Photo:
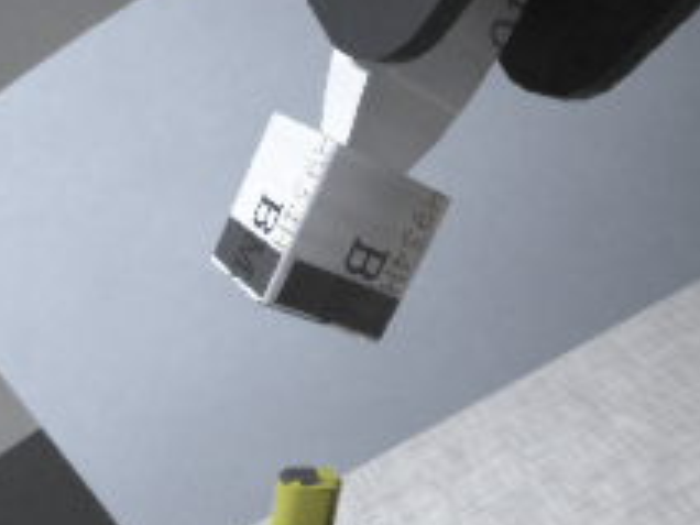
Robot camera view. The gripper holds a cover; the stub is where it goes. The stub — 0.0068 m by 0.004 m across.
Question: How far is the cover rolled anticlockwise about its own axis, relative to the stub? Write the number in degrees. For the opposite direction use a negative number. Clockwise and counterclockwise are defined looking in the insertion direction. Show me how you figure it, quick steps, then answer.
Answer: Across its leading end, its midline runs from (231, 279) to (351, 320)
Matched to the stub, that would run from (225, 273) to (359, 328)
So it's rolled about 15° anticlockwise
=> 15
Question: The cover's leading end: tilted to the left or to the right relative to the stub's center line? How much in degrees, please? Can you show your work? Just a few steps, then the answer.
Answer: Leading end at (294, 300)
20 mm back along its center line: (387, 103)
If it were straight, that would be at (315, 81)
The difference has a component of 74.7 px to the right
At about 12.02 px/mm, that's 74.7 / 12.02 = 6.2 mm
Its tail end leans asin(6.2 / 20) = 18° that way, so its leading end points to the left
=> 18 deg left
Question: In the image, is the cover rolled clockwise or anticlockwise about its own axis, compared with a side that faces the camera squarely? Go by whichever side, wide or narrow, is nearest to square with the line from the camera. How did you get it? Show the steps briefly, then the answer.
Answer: Across its leading end, its midline runs from (231, 279) to (351, 320)
Square to the camera, that would run from (225, 267) to (362, 335)
So it's rolled about 35° anticlockwise
=> Anticlockwise
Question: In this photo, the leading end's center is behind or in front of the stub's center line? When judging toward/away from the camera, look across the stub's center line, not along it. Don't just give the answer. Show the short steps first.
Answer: Leading end at (294, 300), stub at (311, 473)
Gap along the axis ≈ 18.3 mm
Pushed straight on, it lands at (272, 475)
Its miss has a component of 8.1 px toward the viewer
Scale that way ≈ 4.69 px/mm
Offset = 8.1 / 4.69 = 1.7 mm
=> In front
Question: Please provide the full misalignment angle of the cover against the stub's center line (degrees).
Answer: 19
